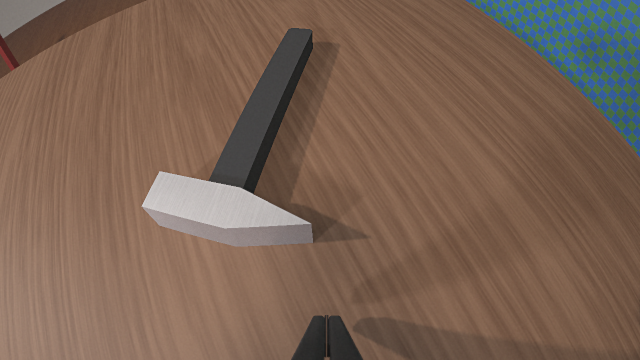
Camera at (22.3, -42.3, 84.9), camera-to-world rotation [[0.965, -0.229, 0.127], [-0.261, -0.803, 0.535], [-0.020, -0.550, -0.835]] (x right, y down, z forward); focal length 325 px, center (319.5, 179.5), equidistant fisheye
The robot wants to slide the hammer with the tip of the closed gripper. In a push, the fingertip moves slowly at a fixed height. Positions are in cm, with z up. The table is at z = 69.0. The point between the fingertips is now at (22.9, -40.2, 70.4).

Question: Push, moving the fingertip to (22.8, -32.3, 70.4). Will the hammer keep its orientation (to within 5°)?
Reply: No.

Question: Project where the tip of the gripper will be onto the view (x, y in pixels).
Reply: (286, 176)

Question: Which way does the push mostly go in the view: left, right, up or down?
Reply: up

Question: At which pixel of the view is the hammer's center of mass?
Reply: (220, 197)

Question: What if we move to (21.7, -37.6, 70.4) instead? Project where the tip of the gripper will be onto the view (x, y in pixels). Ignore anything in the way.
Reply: (287, 273)

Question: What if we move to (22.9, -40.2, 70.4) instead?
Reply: (326, 321)
